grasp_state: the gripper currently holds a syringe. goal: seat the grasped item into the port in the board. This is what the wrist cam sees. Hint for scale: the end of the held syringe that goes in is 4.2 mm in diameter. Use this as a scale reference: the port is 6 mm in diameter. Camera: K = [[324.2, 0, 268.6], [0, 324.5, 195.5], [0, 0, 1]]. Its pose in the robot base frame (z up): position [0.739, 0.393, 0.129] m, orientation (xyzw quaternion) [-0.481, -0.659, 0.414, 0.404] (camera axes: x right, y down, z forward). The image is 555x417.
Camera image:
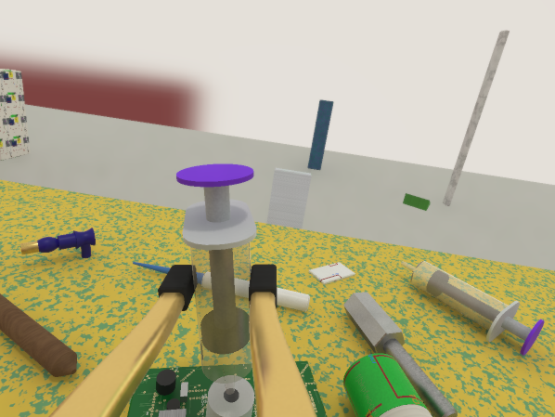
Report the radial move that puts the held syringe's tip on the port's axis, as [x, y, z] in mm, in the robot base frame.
[1.2, 0.9, 0.0]

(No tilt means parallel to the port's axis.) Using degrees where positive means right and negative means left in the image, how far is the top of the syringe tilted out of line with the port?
-8.6°

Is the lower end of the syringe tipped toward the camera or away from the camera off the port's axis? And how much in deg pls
Toward, 1.8°

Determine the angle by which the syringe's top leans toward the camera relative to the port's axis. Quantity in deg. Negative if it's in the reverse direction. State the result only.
-1.8

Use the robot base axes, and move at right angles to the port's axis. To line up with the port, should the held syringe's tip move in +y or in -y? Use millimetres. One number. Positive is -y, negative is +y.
-0.9

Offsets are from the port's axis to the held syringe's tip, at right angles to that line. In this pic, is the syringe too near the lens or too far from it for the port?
Too far

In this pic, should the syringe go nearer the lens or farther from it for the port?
Nearer

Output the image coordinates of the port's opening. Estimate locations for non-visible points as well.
(231, 395)

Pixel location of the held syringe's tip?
(230, 390)

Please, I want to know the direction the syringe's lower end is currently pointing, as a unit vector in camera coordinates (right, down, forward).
[0.02, 0.95, 0.30]

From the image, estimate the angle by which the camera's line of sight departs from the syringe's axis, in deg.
41.9°

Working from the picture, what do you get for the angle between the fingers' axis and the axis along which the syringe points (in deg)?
90.0°

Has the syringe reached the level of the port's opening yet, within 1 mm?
Yes

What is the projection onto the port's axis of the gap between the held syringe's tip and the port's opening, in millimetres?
0.5 mm

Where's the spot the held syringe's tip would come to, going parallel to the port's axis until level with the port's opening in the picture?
(230, 391)

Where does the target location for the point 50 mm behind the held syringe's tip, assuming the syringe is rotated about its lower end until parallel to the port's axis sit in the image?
(244, 280)
